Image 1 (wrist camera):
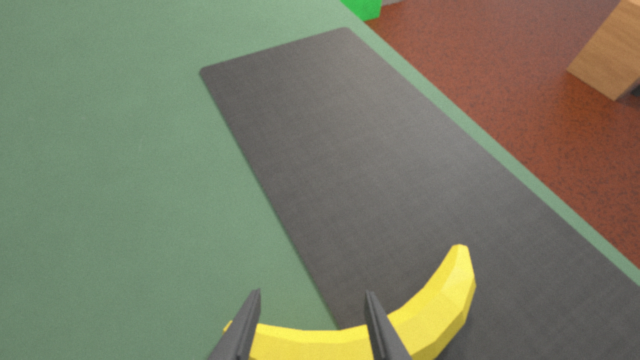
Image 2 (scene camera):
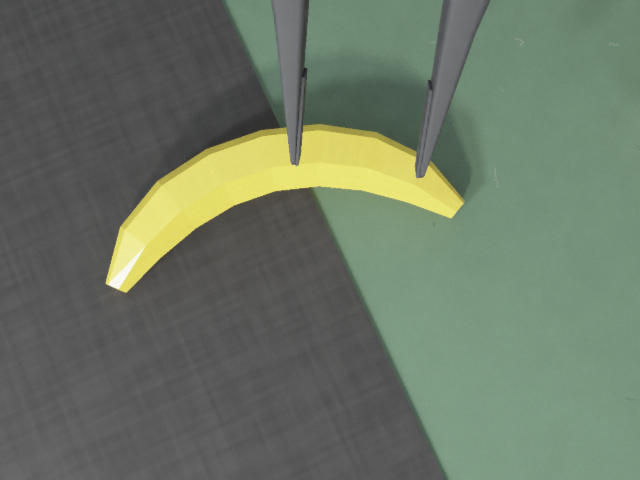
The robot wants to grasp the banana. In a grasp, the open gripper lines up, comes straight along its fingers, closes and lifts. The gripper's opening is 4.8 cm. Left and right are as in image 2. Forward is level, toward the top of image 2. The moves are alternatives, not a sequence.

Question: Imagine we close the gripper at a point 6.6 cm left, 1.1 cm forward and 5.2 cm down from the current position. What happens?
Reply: A finger hits the banana on the way in.

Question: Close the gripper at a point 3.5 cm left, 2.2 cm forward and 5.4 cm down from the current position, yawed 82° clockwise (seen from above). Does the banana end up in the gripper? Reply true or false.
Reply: true

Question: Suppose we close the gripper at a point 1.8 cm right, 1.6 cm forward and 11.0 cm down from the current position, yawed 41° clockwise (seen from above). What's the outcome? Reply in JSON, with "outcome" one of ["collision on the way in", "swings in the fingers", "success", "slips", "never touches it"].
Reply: {"outcome": "collision on the way in"}

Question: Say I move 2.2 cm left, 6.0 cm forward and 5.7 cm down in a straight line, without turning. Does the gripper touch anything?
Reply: No.

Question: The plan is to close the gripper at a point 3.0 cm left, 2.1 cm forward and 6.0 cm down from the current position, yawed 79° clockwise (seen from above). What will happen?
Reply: It's held firmly, and lifts cleanly.

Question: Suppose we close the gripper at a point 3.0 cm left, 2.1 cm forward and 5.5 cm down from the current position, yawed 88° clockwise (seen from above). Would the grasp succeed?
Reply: Yes

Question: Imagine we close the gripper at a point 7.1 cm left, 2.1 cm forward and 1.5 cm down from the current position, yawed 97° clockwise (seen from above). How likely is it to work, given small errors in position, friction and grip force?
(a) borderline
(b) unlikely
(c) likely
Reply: b

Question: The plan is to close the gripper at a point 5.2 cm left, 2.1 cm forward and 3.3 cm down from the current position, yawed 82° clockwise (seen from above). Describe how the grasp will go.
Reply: The fingers miss it, and close on air.

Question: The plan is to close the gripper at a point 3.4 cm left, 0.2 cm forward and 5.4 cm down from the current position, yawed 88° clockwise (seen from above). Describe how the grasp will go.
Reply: A finger hits the banana on the way in.

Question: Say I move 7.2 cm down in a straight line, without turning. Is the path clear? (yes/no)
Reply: no

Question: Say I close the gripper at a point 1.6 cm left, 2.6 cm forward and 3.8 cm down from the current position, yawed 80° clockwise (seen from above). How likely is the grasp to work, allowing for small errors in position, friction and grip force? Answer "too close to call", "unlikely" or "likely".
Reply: too close to call
